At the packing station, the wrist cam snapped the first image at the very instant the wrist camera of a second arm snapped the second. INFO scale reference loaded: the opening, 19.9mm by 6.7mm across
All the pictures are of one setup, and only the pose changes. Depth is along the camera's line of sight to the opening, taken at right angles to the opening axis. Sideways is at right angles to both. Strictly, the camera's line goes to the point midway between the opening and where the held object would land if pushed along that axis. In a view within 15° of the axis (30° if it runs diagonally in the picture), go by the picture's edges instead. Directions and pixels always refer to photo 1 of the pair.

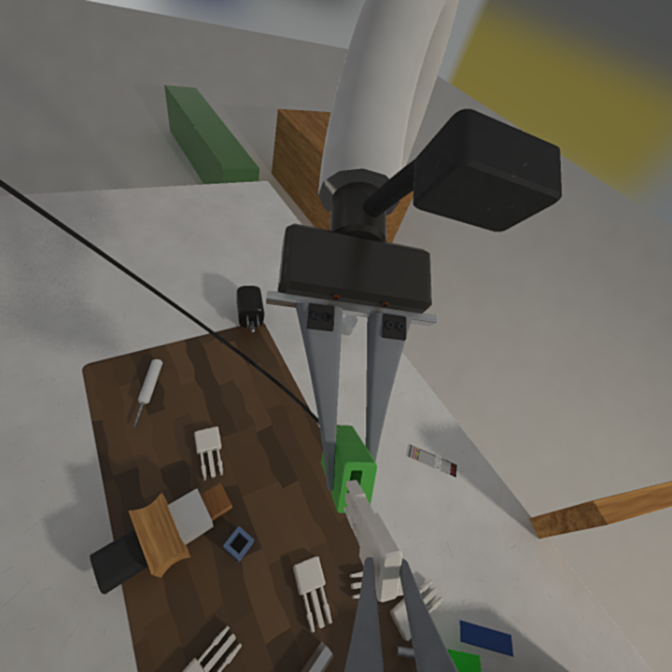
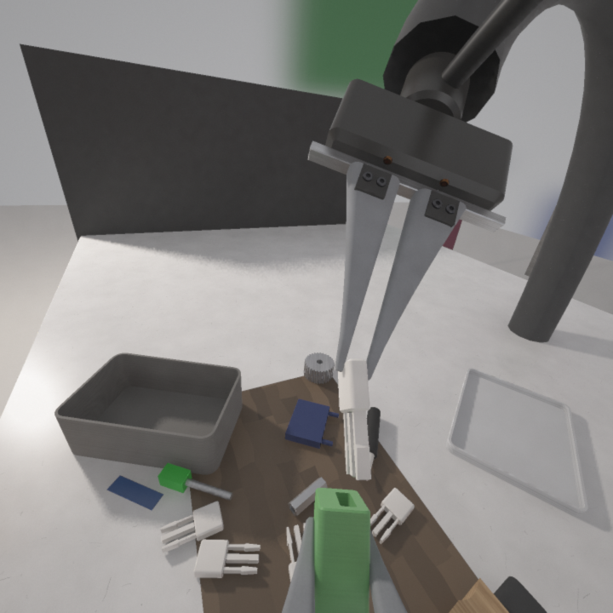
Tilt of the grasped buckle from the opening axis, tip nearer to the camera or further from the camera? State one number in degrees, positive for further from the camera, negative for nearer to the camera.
-6
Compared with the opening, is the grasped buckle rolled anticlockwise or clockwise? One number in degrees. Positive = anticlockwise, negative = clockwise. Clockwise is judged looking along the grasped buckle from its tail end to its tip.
7
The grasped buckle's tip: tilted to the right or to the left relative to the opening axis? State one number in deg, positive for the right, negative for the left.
-3
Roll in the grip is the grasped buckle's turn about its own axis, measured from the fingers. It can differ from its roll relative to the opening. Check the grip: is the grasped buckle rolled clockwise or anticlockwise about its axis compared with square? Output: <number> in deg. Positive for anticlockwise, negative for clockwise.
-1
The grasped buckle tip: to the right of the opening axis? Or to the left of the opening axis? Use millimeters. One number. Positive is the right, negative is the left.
-3.6
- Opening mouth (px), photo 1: [354, 486]
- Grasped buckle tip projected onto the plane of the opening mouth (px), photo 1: [346, 484]

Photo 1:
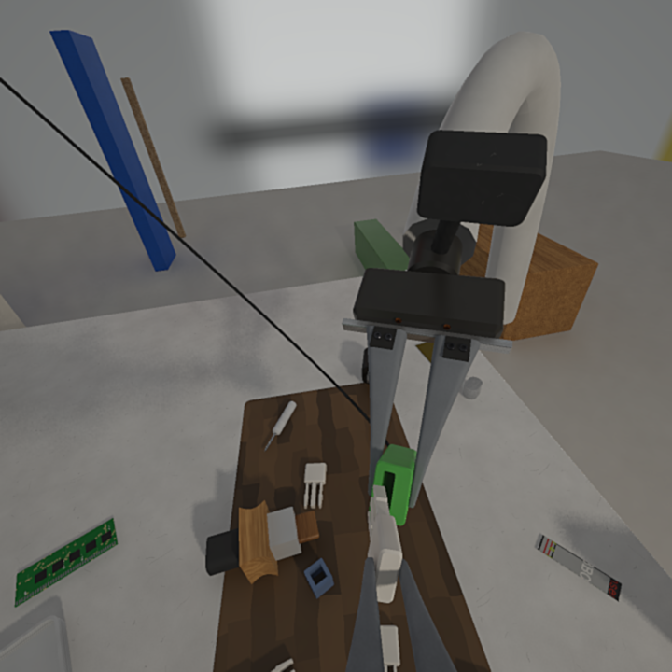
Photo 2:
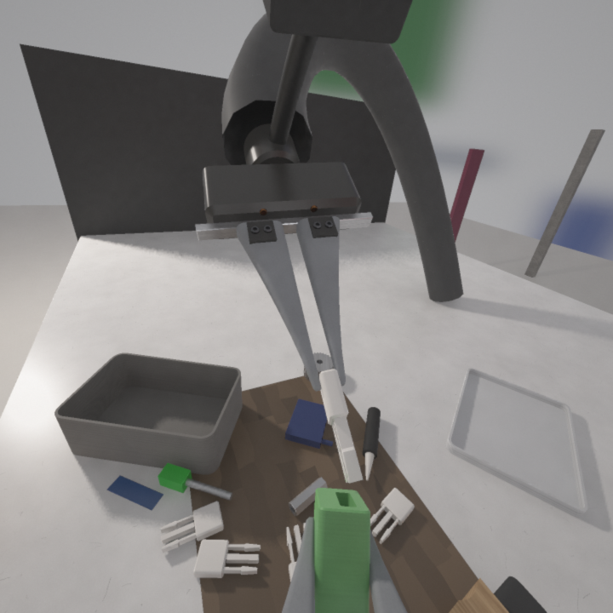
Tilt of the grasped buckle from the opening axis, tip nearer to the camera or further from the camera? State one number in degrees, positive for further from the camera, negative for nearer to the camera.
-8
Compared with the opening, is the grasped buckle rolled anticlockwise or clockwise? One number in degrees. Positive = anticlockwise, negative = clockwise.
-2
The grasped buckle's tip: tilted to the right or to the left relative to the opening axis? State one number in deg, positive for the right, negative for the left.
-19
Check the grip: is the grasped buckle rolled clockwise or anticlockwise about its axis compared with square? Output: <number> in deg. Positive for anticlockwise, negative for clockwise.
-8
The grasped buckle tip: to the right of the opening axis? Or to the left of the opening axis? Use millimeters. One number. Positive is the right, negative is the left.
-2.9
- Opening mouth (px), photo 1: [386, 490]
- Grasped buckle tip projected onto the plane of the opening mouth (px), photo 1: [377, 496]

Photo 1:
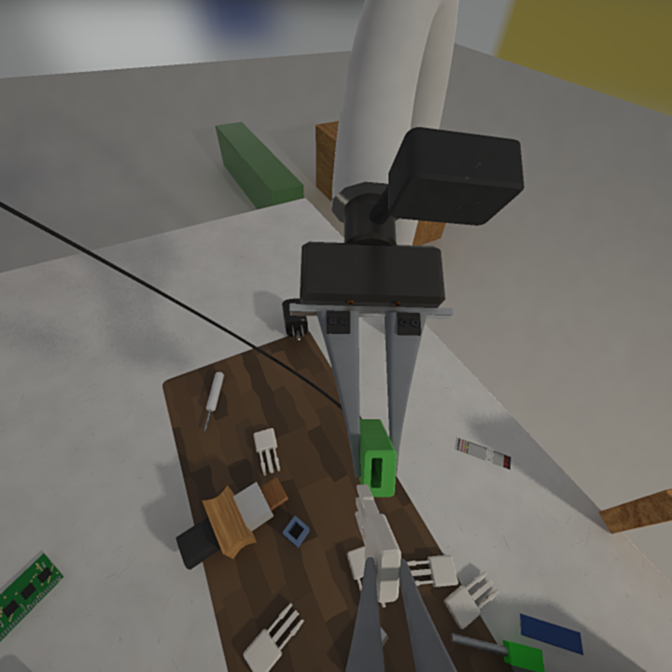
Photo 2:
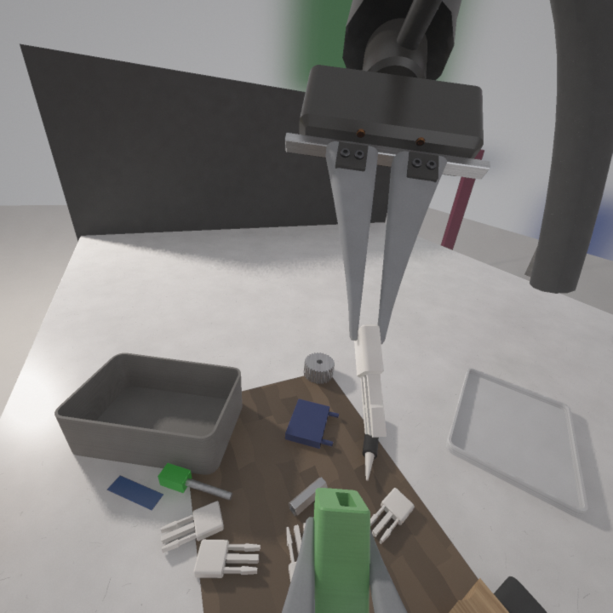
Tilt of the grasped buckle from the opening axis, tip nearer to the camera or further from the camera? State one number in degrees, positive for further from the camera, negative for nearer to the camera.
-2
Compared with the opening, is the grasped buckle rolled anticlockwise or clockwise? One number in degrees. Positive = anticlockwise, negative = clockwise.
0
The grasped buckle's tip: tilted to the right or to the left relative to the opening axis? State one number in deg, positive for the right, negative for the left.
-6
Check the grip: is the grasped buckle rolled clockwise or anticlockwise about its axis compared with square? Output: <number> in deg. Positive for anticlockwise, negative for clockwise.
0
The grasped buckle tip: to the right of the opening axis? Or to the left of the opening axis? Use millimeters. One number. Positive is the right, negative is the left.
-11.9
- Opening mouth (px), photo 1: [376, 473]
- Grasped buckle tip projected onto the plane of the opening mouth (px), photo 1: [356, 472]
